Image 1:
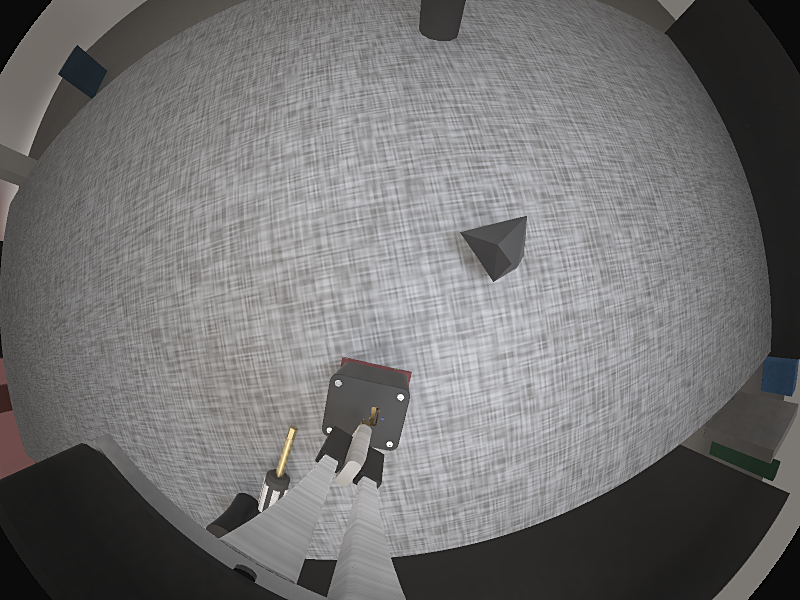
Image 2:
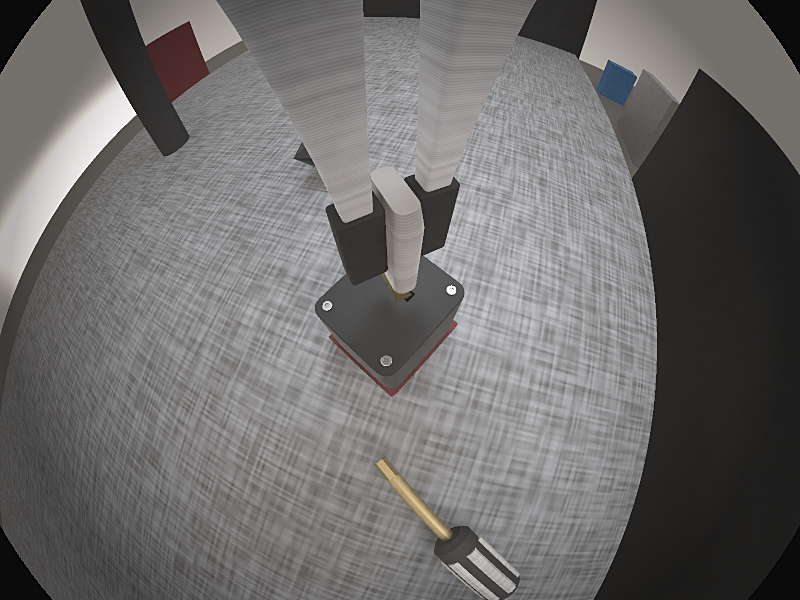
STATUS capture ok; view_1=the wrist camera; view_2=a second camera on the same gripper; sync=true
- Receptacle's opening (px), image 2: (399, 288)
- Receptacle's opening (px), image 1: (374, 416)
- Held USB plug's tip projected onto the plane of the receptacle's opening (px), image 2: (395, 302)
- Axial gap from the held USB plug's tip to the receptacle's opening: 14.3 mm
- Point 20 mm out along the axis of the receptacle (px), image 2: (399, 262)
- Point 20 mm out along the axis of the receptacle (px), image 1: (371, 430)
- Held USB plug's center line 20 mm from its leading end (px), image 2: (394, 254)

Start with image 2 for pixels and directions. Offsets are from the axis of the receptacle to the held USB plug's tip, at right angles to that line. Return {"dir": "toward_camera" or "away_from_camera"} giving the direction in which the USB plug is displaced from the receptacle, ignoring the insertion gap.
{"dir": "toward_camera"}

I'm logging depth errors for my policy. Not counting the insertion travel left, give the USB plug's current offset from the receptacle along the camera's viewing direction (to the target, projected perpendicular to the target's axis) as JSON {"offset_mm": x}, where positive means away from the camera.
{"offset_mm": -5.6}

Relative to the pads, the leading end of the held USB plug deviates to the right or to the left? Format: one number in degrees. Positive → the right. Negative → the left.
0
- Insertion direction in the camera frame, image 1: [-0.01, 0.03, 1.00]
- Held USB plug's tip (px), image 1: (361, 428)

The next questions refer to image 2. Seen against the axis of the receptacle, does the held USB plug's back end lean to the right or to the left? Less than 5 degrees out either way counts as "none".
none

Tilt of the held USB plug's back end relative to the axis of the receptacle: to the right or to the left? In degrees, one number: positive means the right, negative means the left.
1
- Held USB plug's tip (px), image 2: (394, 285)
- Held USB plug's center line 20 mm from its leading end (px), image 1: (356, 445)
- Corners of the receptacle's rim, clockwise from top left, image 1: (372, 406), (379, 408), (376, 426), (368, 424)

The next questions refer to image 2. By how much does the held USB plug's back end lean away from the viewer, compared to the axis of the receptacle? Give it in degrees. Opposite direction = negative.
-1
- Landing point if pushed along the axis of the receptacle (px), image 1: (364, 418)

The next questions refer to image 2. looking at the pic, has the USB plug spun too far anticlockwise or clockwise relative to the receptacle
clockwise

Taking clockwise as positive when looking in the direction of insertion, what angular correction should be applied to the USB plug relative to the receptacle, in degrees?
-21°
